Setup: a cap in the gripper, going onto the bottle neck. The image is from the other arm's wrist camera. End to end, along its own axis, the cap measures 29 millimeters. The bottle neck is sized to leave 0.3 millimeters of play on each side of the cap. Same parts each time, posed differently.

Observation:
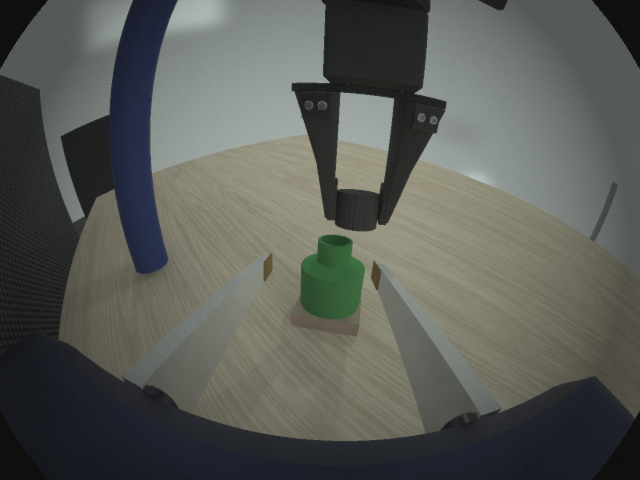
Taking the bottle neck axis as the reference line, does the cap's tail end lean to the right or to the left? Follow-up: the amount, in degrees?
0.0°
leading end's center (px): [355, 225]

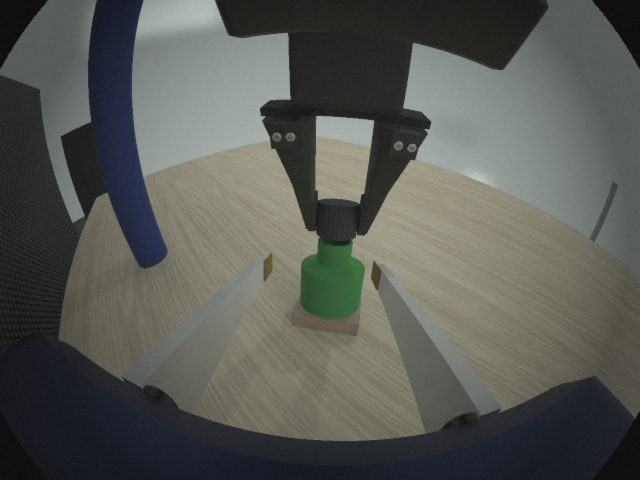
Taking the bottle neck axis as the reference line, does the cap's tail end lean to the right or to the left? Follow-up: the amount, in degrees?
0.0°
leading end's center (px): [336, 233]

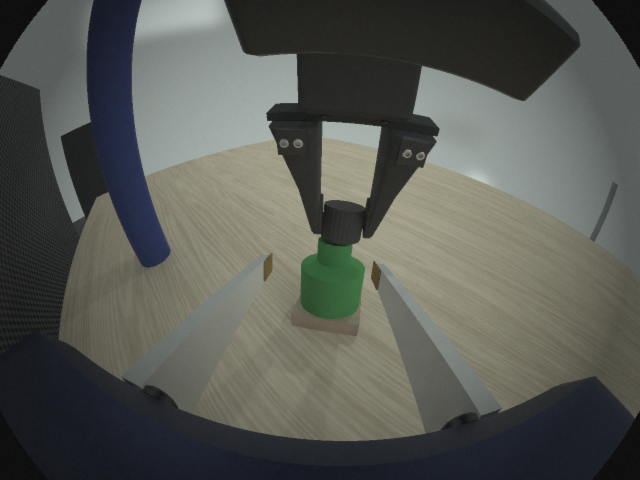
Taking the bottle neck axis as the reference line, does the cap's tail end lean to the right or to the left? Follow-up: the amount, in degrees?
3.8° right
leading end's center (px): [340, 236]

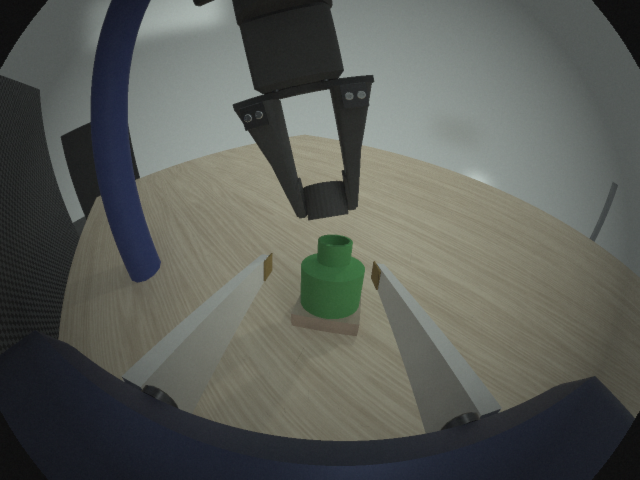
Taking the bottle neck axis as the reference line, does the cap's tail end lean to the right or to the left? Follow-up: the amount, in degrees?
13.6° left
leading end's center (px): [328, 217]

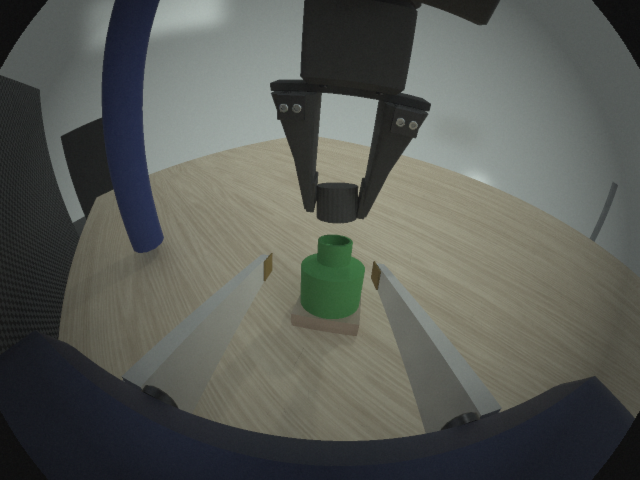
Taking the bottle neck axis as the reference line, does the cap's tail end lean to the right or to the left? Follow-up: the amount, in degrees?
3.5° left
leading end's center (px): [336, 217]

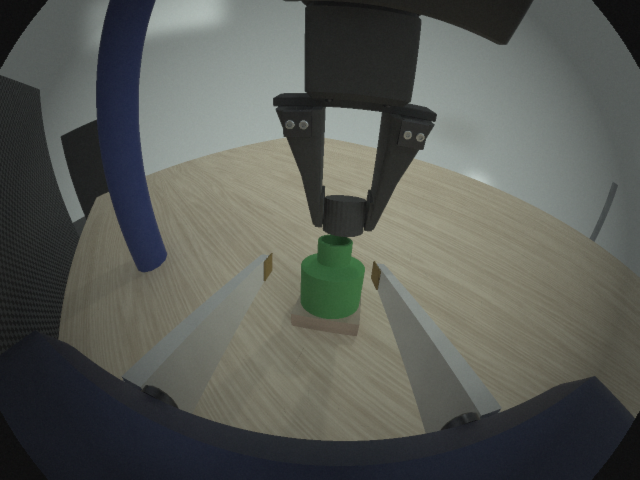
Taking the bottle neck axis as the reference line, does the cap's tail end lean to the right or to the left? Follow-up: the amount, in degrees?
0.5° left
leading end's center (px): [342, 230]

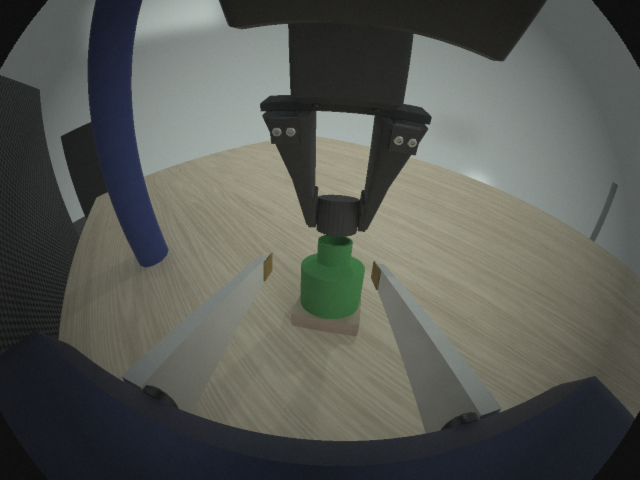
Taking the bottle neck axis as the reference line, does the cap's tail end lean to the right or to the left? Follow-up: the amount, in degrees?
0.2° left
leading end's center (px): [336, 230]

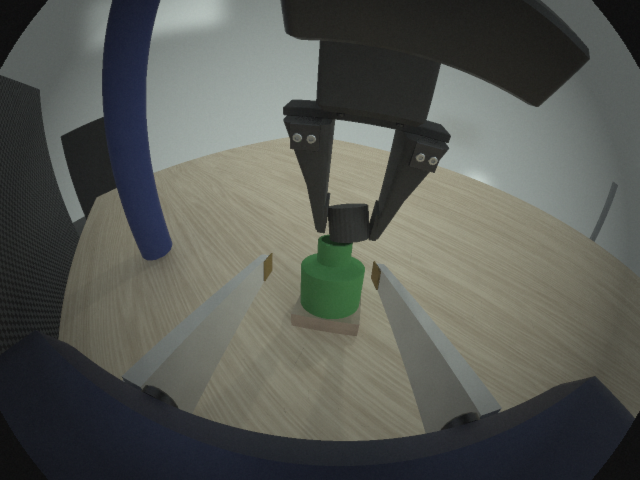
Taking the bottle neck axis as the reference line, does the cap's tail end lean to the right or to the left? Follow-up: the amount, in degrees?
8.8° left
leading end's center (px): [349, 237]
